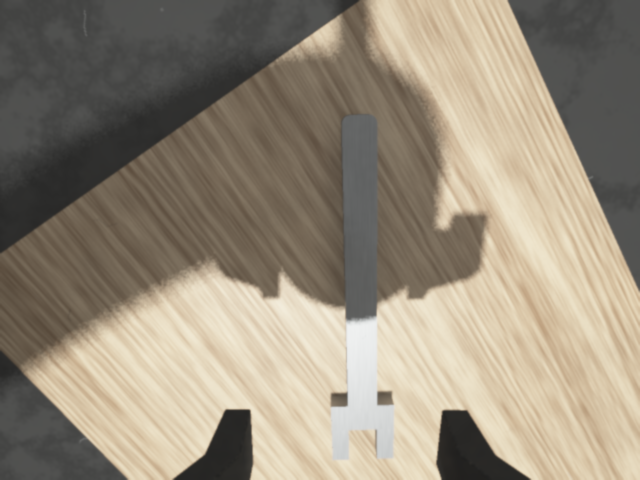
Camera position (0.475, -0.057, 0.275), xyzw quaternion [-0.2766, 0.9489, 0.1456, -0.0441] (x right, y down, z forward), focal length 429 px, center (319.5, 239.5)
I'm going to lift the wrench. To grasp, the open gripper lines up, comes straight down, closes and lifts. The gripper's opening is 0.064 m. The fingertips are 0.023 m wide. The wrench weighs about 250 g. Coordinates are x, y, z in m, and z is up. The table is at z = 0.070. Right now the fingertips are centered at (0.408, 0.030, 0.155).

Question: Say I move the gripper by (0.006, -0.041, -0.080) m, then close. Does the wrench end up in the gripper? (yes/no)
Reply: yes
